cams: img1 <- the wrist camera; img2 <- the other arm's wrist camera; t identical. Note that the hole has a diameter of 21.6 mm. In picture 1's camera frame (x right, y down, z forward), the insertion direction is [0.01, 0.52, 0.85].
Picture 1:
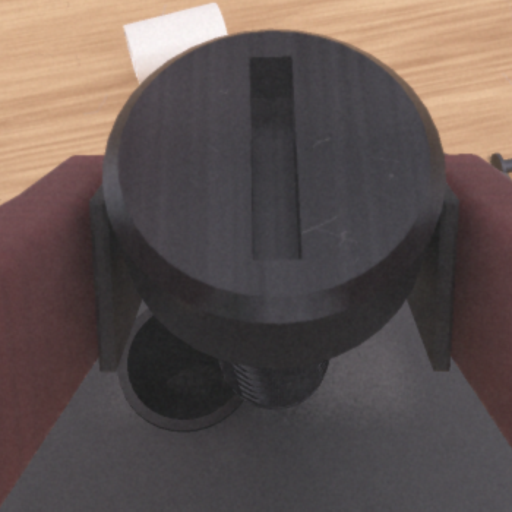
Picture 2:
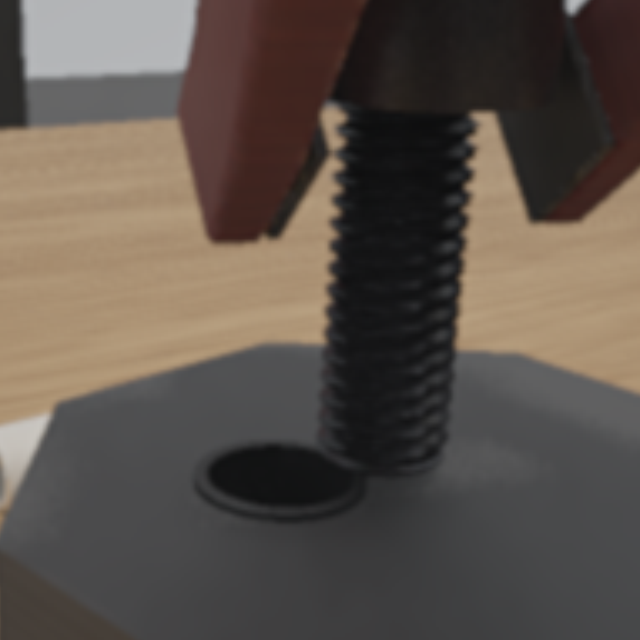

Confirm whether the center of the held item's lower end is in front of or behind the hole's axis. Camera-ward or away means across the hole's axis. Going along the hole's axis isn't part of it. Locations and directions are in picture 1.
in front

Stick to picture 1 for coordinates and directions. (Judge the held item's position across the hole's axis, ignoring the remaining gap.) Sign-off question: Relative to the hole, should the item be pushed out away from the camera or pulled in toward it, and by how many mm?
Out away from the camera, 2.6 mm
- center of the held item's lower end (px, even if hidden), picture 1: (274, 356)
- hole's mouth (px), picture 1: (186, 359)
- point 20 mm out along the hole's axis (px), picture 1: (175, 319)
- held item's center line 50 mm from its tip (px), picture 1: (274, 230)
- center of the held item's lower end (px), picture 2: (380, 451)
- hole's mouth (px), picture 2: (280, 474)
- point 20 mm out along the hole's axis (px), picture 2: (286, 344)
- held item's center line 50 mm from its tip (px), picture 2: (408, 110)
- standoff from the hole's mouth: 1.7 mm
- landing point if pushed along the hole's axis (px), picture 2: (380, 461)
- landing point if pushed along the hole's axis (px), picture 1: (274, 359)
